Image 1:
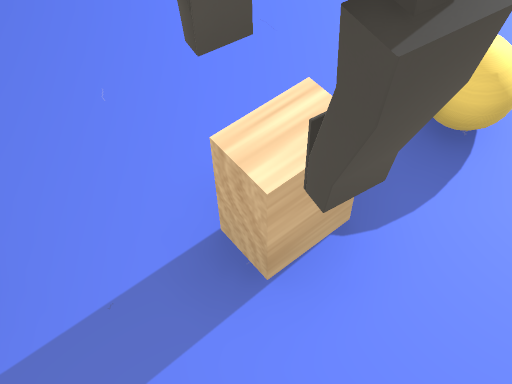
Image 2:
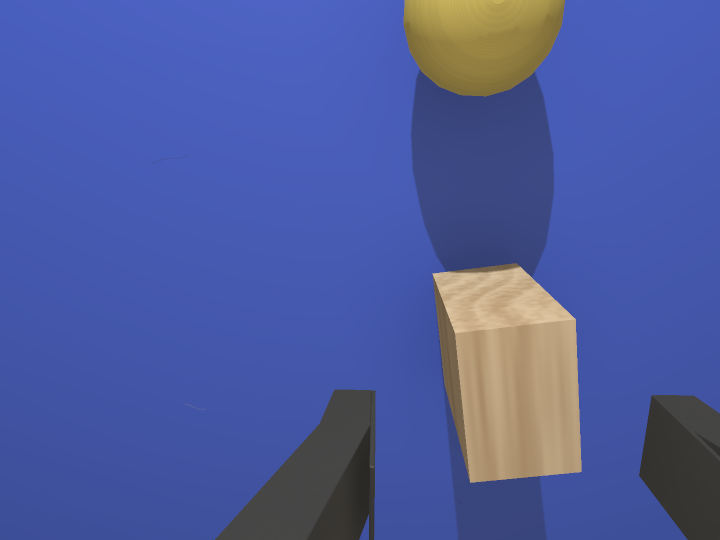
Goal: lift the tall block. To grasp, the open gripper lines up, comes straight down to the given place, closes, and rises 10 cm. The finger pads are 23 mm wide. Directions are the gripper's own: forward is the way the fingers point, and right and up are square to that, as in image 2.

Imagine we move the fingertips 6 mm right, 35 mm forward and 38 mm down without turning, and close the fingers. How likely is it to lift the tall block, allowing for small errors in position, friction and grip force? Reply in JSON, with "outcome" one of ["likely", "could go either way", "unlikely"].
{"outcome": "unlikely"}
